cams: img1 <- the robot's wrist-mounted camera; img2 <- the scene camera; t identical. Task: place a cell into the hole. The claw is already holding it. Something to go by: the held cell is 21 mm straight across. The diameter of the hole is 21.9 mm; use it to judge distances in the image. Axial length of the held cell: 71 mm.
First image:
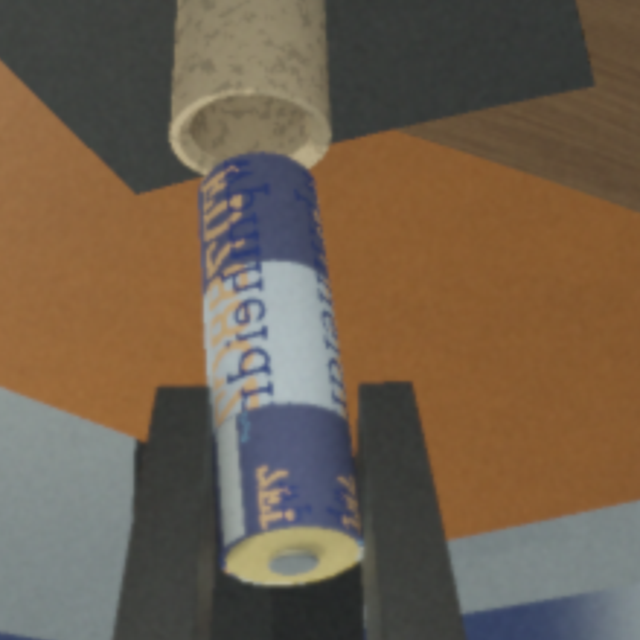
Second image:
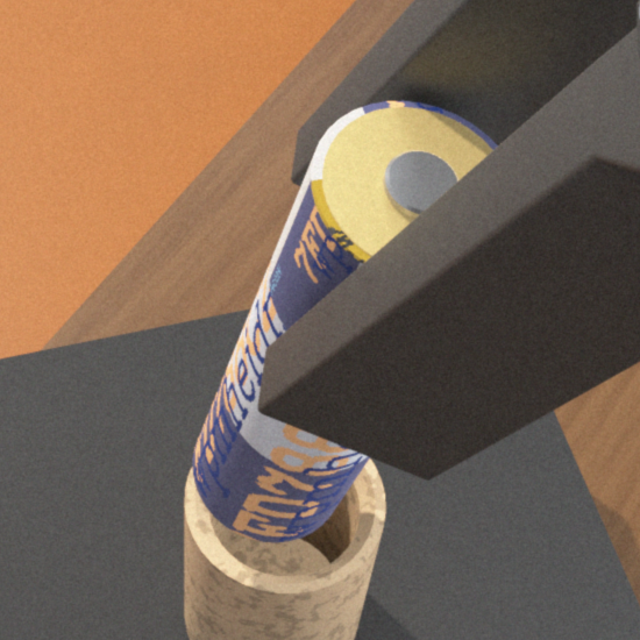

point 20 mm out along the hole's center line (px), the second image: [293, 430]
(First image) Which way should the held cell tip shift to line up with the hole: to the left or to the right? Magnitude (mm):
left, 1.1 mm
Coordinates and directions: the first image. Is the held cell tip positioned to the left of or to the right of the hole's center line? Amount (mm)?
right, 1.1 mm
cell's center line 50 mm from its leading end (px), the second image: [363, 292]
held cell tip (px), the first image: [256, 192]
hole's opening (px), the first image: [250, 138]
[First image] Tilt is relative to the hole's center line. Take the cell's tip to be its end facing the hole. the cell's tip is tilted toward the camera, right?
no
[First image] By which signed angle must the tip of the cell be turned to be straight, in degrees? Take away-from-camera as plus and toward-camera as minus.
-10°
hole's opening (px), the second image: [285, 500]
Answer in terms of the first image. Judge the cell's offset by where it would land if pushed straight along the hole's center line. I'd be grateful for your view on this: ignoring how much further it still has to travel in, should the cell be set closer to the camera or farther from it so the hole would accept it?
closer
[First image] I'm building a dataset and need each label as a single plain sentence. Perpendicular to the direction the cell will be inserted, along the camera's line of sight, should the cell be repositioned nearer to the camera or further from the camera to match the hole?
It should be repositioned nearer to the camera.
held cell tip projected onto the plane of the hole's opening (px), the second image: [264, 503]
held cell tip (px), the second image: [267, 471]
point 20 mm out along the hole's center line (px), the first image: [250, 233]
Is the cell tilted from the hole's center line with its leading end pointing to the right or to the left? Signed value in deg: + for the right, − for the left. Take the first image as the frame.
-4
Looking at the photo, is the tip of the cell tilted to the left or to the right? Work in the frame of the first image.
To the left.
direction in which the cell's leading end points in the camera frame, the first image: [-0.09, -0.86, 0.50]
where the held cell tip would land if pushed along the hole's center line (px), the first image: [256, 147]
